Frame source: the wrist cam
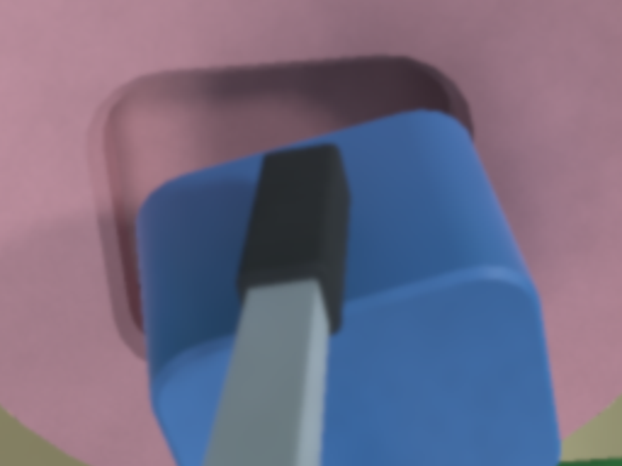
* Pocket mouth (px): [287, 226]
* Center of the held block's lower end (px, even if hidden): [325, 257]
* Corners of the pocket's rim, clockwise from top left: [90, 89], [457, 62], [463, 348], [136, 372]
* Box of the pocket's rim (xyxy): [90, 62, 463, 372]
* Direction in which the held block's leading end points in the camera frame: [-0.18, -0.51, 0.84]
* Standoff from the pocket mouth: 7.3 mm
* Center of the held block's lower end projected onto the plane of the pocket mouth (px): [323, 223]

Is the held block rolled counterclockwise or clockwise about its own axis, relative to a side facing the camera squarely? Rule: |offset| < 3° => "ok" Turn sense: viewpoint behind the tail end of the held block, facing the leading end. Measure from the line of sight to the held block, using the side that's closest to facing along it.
ok

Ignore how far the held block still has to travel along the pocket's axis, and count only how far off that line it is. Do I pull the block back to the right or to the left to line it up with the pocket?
left

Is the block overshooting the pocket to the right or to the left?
right

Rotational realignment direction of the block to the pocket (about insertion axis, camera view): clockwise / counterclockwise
clockwise

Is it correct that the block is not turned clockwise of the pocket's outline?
Yes

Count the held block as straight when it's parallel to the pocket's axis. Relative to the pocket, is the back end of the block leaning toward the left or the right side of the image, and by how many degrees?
Toward the right side, 8 degrees

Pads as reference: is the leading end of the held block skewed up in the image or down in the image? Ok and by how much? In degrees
Up, 16°

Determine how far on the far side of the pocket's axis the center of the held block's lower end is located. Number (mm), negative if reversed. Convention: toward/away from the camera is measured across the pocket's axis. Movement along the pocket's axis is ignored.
-0.1

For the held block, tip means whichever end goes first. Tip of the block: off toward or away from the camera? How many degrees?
Toward, 8°

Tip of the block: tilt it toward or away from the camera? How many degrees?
Away, 8°
